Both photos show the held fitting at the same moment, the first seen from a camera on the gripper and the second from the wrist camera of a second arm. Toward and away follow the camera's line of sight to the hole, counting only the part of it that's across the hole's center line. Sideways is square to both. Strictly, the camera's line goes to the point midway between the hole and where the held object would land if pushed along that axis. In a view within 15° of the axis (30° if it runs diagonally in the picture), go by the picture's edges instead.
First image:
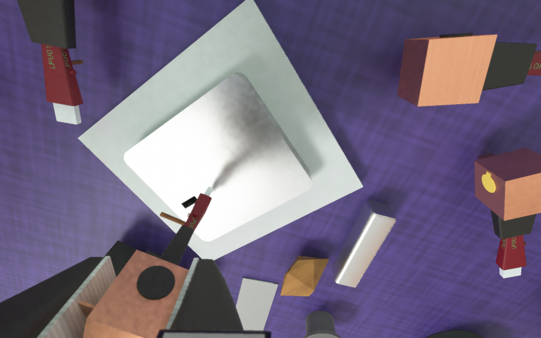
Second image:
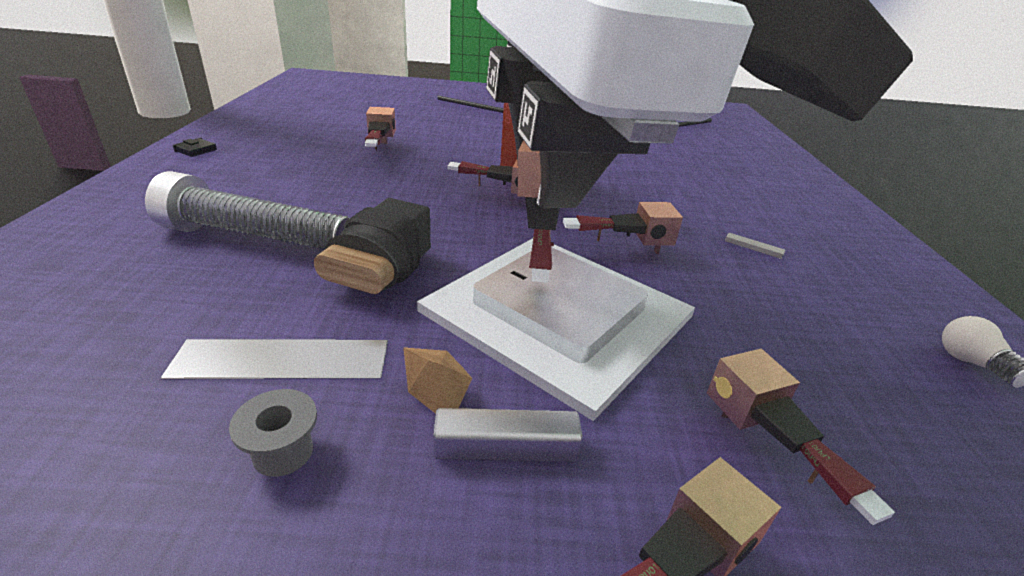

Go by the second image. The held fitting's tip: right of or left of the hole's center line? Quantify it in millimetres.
right, 10 mm

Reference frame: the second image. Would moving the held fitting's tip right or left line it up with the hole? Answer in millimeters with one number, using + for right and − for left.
-10

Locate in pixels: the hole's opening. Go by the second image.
[518, 275]

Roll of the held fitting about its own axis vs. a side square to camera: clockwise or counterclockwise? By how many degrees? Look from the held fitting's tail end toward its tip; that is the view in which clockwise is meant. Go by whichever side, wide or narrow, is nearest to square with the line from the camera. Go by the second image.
clockwise, 6°

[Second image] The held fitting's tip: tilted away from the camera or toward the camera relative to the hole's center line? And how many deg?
toward, 1°

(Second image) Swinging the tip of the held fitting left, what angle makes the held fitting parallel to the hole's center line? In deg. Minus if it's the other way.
4

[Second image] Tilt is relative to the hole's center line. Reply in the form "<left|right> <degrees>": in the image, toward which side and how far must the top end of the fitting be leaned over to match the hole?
right 4

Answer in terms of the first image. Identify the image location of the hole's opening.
[189, 202]

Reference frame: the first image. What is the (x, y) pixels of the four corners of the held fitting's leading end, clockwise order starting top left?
[208, 185], [213, 188], [208, 200], [203, 198]

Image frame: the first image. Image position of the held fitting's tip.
[208, 193]

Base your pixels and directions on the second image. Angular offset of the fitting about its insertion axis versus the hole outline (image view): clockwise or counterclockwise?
counterclockwise

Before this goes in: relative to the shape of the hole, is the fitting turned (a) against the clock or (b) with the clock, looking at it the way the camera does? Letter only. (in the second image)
a

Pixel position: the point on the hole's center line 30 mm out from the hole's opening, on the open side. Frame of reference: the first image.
[161, 249]

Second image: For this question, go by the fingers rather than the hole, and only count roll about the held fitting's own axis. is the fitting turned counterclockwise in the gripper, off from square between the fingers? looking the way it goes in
no

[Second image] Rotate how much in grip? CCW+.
+25°

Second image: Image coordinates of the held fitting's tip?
[540, 280]

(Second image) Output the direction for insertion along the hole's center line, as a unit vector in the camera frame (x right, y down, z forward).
[-0.07, 0.83, 0.56]

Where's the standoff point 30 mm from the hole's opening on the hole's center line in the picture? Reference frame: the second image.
[523, 219]

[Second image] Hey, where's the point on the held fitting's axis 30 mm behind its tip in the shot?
[542, 221]

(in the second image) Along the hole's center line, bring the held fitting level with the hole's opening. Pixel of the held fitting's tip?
[539, 285]

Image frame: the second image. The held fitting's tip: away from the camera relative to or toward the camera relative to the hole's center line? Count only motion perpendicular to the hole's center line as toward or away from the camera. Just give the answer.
toward

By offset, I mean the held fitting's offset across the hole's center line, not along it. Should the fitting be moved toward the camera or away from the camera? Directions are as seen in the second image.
away from the camera

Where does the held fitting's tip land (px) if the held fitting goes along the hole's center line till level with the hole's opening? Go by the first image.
[210, 189]

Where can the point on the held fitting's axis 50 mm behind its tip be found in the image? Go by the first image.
[150, 297]

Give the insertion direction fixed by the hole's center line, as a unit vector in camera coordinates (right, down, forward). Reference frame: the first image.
[0.04, -0.45, 0.89]

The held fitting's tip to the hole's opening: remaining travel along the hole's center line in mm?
3 mm
